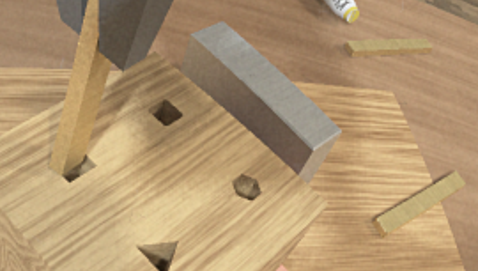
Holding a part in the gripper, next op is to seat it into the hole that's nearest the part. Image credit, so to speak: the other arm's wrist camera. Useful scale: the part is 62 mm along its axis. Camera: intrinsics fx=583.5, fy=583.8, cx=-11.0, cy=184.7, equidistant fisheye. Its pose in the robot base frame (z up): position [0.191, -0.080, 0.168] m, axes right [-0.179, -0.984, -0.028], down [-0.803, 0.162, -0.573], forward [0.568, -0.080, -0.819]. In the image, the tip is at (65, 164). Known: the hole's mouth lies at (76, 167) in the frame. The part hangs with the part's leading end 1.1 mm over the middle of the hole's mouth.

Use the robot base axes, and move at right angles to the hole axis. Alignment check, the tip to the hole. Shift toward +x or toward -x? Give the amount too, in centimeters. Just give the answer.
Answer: -x, 0.05 cm

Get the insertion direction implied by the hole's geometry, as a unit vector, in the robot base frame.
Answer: [0.00, 0.00, -1.00]

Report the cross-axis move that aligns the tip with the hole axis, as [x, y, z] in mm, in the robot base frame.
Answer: [-0.5, -2.5, 0.0]

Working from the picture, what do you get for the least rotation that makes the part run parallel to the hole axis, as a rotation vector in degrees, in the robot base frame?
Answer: [-8, -5, 0]

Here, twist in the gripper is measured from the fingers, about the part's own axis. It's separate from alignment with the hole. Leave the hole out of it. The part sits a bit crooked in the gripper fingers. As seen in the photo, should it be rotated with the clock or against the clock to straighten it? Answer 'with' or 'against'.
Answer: with

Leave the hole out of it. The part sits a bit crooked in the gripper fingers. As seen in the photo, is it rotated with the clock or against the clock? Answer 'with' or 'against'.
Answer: against

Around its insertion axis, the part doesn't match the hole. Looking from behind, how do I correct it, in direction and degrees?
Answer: Clockwise by 8°

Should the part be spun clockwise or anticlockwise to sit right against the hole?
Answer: clockwise

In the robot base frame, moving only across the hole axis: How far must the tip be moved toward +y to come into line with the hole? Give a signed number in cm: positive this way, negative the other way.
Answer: -0.25

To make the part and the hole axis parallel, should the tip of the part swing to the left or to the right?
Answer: right

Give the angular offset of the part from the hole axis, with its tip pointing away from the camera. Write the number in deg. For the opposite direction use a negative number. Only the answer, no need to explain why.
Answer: -8

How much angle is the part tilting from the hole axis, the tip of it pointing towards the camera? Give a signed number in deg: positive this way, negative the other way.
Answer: 8

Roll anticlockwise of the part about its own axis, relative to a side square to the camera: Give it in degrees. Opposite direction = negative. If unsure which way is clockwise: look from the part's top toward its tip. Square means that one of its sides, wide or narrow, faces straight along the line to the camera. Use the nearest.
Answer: -31

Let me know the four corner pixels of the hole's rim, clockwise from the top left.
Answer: (55, 169), (83, 152), (97, 166), (69, 183)

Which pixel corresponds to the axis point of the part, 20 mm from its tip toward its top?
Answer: (83, 97)

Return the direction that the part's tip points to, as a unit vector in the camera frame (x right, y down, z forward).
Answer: [-0.09, 0.66, 0.75]

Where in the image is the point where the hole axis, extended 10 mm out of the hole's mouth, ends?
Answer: (80, 139)

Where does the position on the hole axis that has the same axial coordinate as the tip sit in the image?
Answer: (76, 164)

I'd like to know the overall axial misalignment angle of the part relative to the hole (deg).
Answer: 9°
